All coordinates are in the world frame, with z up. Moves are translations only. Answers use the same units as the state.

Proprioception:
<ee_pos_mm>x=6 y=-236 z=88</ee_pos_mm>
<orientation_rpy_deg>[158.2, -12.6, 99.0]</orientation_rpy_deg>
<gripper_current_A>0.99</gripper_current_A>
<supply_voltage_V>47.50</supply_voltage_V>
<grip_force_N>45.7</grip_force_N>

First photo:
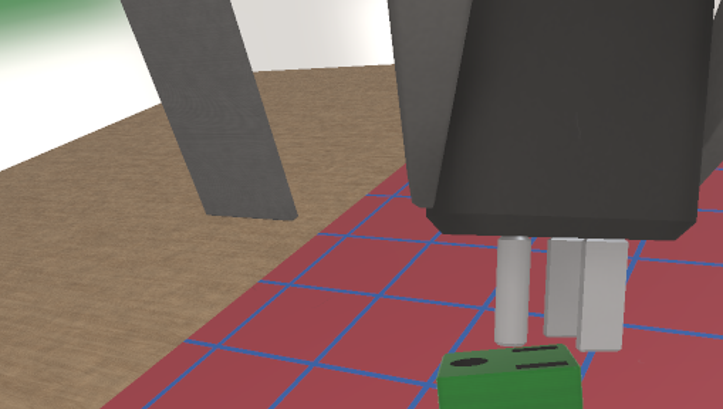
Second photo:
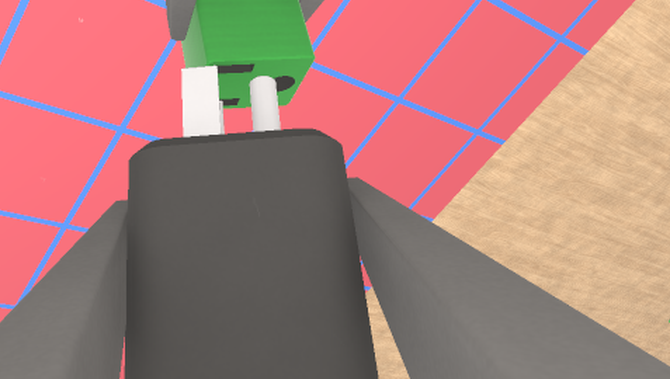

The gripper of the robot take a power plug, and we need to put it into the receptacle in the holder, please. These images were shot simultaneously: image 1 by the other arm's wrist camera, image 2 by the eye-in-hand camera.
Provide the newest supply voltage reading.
47.50 V
